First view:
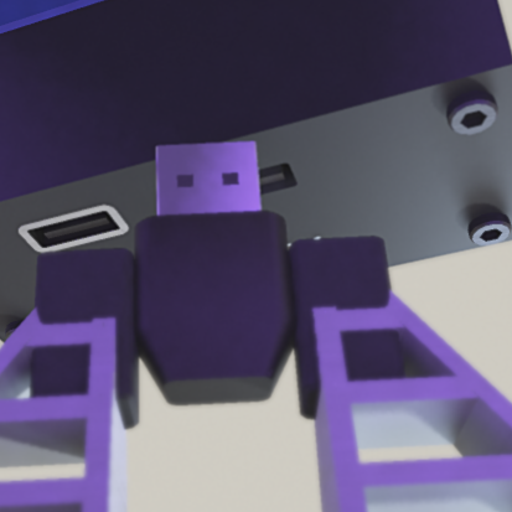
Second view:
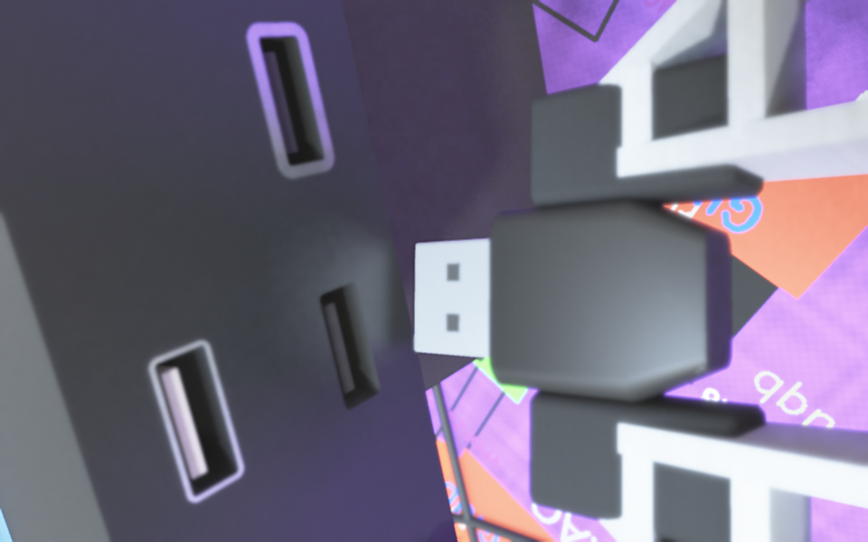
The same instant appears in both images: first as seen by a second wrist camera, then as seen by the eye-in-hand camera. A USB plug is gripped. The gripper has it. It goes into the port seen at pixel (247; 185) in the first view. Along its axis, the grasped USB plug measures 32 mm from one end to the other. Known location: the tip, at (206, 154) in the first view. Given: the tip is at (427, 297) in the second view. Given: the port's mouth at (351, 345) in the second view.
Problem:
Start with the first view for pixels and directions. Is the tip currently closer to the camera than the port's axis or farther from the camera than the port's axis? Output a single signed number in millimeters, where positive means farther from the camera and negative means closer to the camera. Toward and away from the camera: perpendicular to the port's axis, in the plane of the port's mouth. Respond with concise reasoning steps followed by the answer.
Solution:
The first view: tip at (206, 154), port at (247, 185)
The second view: tip at (427, 297), port at (351, 345)
Let g be the gap along the axis, d the offset away from the first view's camera, and s the offset to the right in the first view
s ≈ -4.9 mm
In the first view it looks -4.1 mm out along the axis: 0.79 g + 0.62 d + 0.02 s = -4.1
In the second view it looks 8.0 mm out along the axis: 0.66 g - 0.74 d + 0.1 s = 8.0
Solving: g = 2.3 mm, d = -9.4 mm
Answer: -9.4
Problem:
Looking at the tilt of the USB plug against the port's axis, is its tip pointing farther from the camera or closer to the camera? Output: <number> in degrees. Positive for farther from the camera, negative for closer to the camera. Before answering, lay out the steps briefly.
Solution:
Tip at (206, 154)
30 mm back along its center line: (217, 374)
If it were straight, that would be at (217, 374)
The difference has a component of 0.0 px closer to the camera
At about 4.22 px/mm, that's 0.0 / 4.22 = 0.0 mm
Its rear end leans asin(0.0 / 30) = 0° that way
Answer: 0
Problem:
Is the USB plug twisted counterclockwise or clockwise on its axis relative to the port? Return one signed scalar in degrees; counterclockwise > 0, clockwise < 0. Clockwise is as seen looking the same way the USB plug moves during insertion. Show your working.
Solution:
Across its tip, its midline runs from (157, 156) to (255, 152)
Matched to the port, that would run from (160, 166) to (253, 142)
So it's rolled about 18° clockwise
Answer: -18
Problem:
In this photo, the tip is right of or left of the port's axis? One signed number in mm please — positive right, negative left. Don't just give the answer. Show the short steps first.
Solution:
Tip at (206, 154), port at (247, 185)
Gap along the axis ≈ 2.3 mm
Pushed straight in, it lands at (205, 140)
Its miss has a component of 38.4 px left
Scale that way ≈ 7.85 px/mm
Offset = 38.4 / 7.85 = 4.9 mm
Answer: -4.9
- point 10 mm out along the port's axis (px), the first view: (252, 248)
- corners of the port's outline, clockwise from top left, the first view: (195, 185), (288, 161), (298, 185), (208, 207)
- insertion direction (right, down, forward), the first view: [-0.05, -0.88, 0.47]
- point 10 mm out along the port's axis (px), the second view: (421, 351)
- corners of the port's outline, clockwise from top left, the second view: (318, 295), (355, 280), (380, 391), (346, 412)
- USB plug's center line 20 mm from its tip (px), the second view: (586, 298)
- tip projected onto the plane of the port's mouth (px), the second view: (412, 297)
